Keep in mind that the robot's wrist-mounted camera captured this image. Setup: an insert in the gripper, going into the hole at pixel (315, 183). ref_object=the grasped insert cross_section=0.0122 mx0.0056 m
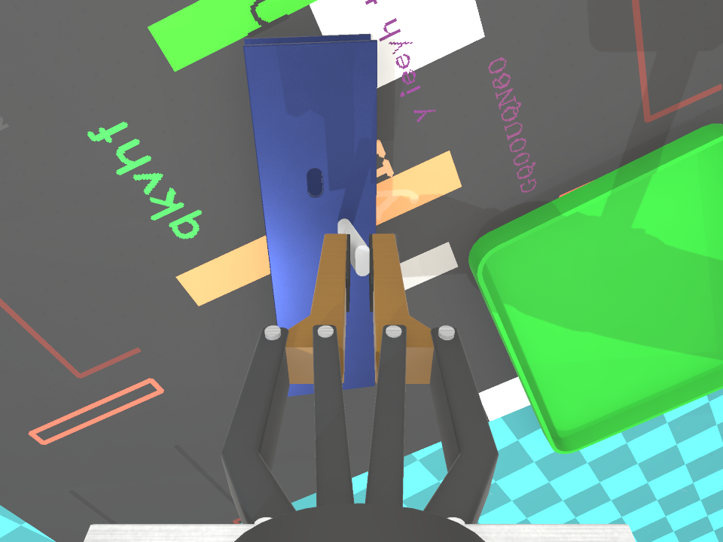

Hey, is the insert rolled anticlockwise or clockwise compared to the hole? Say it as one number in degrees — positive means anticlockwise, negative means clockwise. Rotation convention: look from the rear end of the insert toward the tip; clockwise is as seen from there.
-1
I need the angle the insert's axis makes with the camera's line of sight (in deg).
20 degrees
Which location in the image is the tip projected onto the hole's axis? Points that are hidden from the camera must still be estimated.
(315, 185)
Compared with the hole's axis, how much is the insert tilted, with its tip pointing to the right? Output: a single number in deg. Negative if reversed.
-6
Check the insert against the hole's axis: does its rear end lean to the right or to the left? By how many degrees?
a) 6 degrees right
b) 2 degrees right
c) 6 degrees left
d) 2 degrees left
a
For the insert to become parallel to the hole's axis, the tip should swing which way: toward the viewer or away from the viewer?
toward
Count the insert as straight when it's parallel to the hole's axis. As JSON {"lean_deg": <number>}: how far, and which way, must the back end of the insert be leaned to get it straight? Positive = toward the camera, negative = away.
{"lean_deg": -10}
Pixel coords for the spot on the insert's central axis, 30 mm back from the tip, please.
(359, 255)
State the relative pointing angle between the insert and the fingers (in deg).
20 degrees
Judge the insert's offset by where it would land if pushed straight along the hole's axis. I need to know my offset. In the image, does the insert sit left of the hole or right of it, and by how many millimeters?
Right of it, 7 mm
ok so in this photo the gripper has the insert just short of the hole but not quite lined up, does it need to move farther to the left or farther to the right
farther to the left
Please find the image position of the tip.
(344, 232)
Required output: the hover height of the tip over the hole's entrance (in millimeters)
3 mm
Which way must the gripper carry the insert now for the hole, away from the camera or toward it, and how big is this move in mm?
Toward the camera, 24 mm.
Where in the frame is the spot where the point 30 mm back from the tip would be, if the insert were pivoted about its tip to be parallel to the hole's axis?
(354, 269)
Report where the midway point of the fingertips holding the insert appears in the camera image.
(359, 250)
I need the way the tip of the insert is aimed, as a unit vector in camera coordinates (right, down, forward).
[-0.21, -0.35, 0.91]
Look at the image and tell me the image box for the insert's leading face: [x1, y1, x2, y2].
[337, 218, 351, 245]
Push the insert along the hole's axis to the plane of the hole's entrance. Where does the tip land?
(343, 229)
